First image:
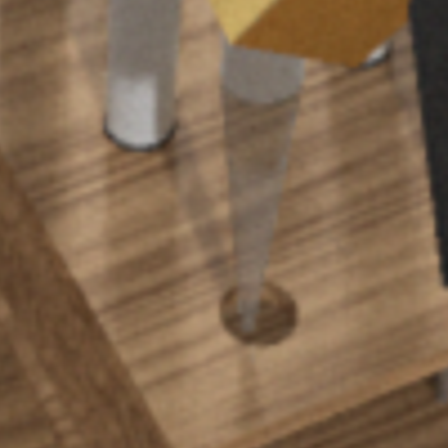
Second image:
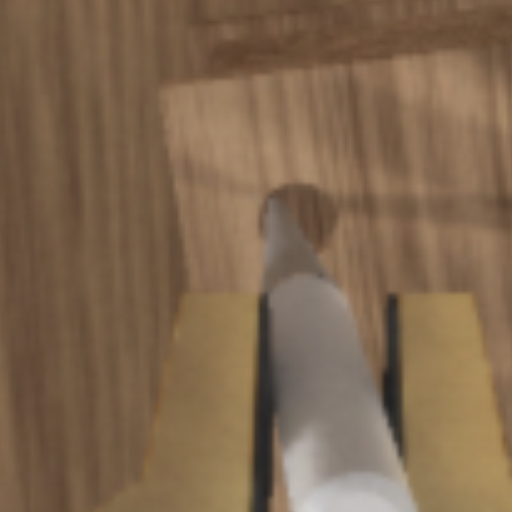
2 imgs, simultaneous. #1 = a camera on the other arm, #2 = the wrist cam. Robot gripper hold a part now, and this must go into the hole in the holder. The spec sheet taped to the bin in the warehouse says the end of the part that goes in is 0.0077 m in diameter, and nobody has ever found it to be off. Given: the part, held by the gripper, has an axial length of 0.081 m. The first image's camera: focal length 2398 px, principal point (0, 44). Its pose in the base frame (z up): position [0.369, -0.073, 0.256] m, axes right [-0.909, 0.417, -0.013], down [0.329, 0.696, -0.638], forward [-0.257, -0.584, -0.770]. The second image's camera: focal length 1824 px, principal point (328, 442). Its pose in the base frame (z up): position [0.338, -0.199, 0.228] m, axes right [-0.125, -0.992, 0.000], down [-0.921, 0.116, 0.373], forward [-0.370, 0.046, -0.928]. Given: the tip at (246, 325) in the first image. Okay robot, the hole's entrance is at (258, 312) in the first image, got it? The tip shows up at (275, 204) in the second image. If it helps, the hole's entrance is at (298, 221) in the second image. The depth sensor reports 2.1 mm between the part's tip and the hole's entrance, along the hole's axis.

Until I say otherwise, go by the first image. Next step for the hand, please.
Tilt the part's tail end 2° right and 5° to the near side, pivoting on its tip. Shift the part 1.1 mm right and 3.2 mm to the far side. Then guide it straight in.
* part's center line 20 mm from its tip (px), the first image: (254, 199)
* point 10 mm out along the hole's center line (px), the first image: (265, 259)
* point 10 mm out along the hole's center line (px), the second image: (296, 247)
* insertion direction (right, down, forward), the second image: [0.00, -0.37, 0.93]
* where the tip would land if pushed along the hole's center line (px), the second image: (275, 199)
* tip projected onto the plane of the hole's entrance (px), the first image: (245, 336)
